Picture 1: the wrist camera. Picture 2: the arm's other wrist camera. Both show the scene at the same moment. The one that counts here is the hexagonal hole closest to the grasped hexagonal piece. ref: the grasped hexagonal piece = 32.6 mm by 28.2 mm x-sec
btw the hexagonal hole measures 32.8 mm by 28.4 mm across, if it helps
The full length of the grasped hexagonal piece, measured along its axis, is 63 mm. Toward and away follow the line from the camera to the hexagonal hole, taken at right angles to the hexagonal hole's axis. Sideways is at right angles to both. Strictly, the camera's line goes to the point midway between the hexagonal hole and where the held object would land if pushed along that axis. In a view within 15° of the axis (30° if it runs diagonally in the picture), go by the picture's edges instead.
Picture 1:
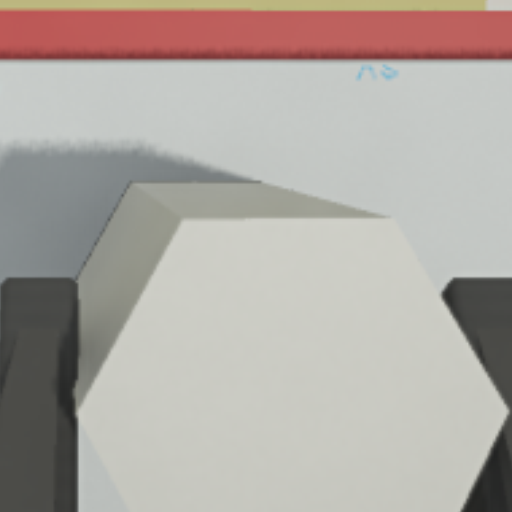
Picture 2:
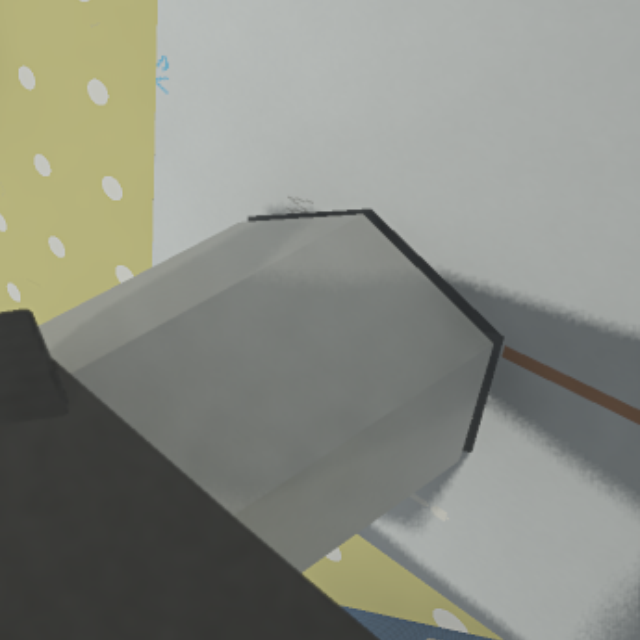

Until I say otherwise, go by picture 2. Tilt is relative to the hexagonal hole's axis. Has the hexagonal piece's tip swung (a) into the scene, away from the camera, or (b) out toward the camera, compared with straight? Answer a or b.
a
